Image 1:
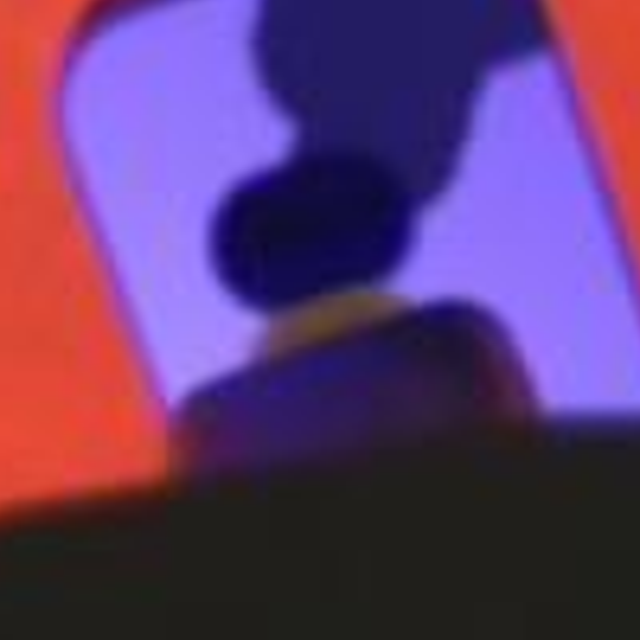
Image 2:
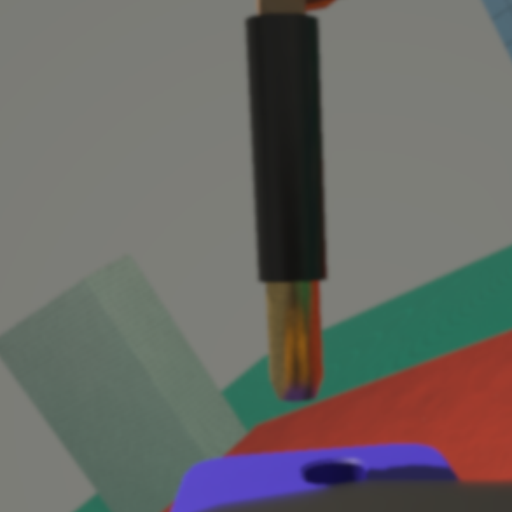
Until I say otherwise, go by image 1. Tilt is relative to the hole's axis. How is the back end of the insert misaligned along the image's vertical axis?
Tilted up

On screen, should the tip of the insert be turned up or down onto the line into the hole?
up

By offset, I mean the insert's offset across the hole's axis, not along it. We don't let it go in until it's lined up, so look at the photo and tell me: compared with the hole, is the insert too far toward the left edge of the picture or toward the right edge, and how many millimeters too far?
Toward the right edge, 0.9 mm

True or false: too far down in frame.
True
